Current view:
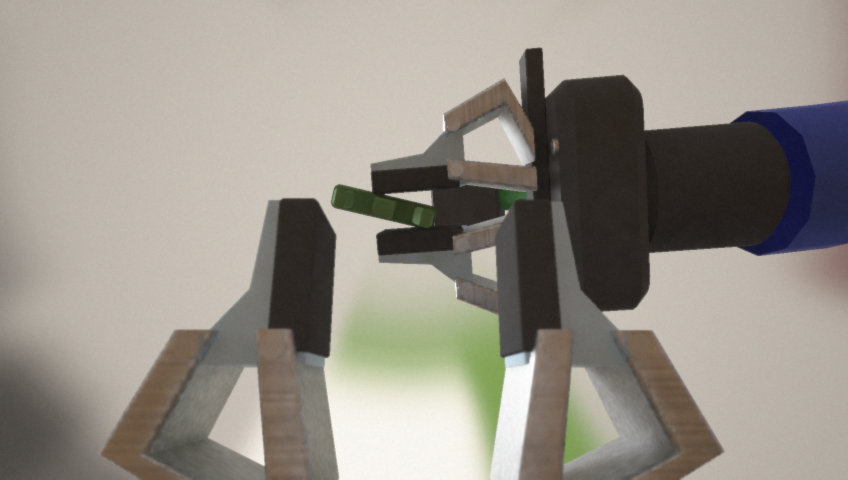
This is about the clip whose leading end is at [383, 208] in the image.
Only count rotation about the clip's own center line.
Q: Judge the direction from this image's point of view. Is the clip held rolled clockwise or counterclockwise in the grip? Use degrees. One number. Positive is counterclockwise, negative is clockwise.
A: -18

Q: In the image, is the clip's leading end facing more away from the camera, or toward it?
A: toward

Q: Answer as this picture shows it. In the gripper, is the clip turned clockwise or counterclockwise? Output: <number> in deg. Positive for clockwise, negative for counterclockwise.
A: +18

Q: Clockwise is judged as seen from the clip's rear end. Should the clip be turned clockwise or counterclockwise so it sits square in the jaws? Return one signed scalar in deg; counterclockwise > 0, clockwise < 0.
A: -18

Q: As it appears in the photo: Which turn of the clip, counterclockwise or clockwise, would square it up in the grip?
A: counterclockwise
